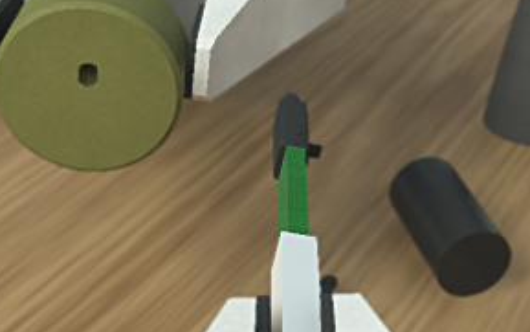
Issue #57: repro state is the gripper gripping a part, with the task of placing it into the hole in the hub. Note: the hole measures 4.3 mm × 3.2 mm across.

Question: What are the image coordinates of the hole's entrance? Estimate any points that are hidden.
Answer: (88, 75)
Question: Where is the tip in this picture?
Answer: (289, 100)
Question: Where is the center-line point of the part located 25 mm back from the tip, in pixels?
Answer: (291, 176)
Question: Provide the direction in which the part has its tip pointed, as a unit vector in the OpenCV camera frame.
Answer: [-0.03, -0.44, 0.90]
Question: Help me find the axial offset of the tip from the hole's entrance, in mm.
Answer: 1 mm
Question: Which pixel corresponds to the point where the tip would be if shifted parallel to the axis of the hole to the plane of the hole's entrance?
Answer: (289, 98)
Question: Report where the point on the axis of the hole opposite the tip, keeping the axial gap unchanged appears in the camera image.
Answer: (87, 77)
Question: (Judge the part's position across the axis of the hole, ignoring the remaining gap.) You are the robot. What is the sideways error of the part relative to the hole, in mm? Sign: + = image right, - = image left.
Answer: +33 mm
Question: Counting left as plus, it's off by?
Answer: -33 mm
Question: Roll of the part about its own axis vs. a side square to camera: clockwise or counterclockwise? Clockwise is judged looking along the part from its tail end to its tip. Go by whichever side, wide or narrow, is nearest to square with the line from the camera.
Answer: clockwise
